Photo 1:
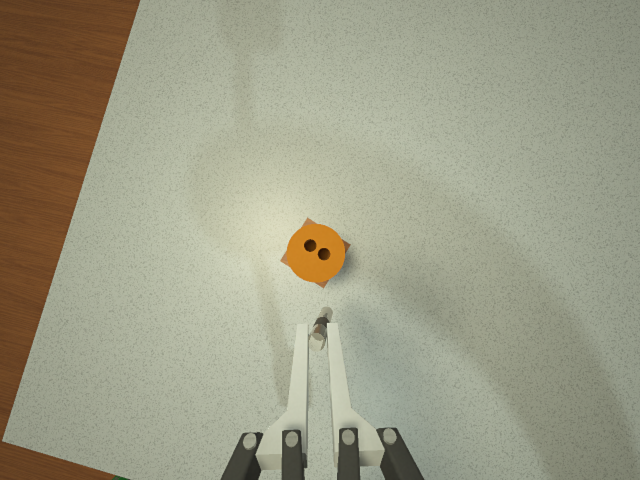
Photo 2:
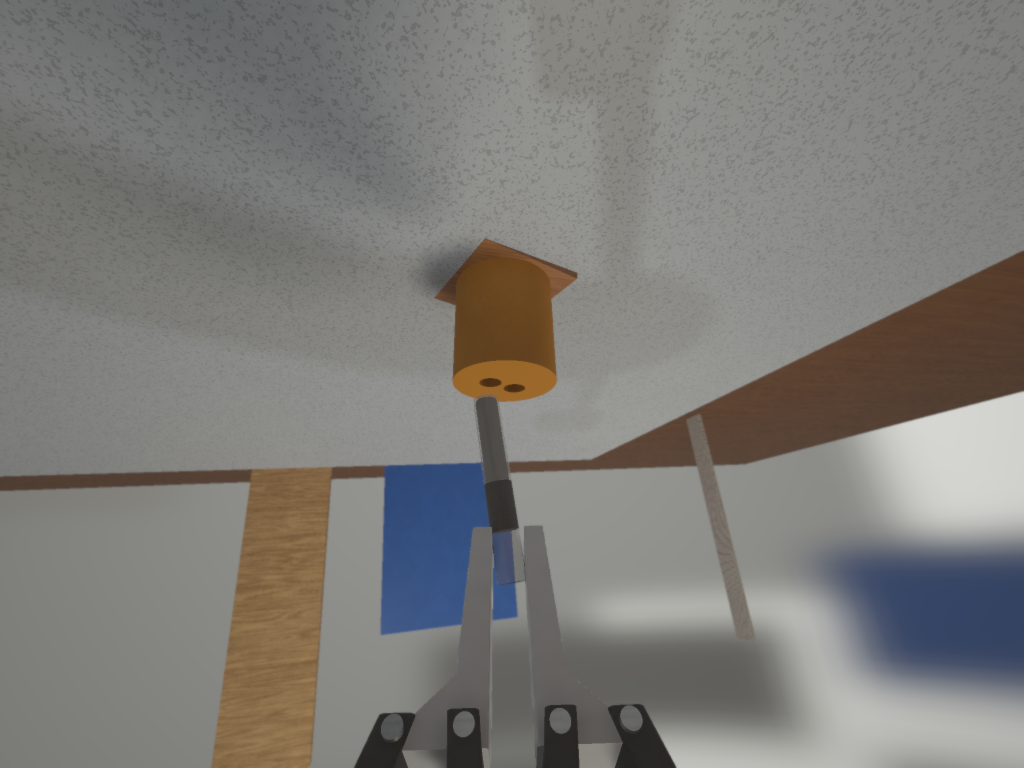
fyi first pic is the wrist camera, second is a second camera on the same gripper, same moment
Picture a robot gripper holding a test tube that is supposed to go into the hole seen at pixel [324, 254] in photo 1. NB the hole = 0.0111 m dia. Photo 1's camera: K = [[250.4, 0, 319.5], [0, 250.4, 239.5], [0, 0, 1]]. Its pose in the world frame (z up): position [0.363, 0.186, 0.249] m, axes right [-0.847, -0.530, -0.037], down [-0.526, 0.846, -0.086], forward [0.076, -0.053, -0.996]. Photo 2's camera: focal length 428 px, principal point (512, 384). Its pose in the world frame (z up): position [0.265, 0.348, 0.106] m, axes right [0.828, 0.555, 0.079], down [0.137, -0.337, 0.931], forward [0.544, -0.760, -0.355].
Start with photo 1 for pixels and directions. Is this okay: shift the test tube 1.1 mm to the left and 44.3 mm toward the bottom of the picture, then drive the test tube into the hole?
Not yet. That move goes the wrong way. Swing the test tube's rear end 8° to the right, pivoting on its tip. Shift the test tube 1.1 mm to the left and 44.3 mm toward the top of the picture. Then push it straight in.
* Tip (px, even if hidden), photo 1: (326, 312)
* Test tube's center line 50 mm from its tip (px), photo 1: (319, 333)
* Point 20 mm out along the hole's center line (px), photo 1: (325, 254)
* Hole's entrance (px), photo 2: (490, 382)
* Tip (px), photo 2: (485, 398)
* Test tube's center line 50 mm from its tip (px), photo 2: (506, 539)
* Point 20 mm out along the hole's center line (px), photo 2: (490, 421)
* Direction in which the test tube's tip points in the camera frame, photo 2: [-0.16, -0.91, 0.39]
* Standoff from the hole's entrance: 25.6 mm
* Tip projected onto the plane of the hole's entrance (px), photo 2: (485, 338)
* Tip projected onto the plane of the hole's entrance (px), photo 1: (325, 305)

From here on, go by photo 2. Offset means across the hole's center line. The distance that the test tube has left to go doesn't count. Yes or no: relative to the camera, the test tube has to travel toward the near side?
No

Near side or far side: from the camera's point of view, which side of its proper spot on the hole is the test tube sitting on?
Near side
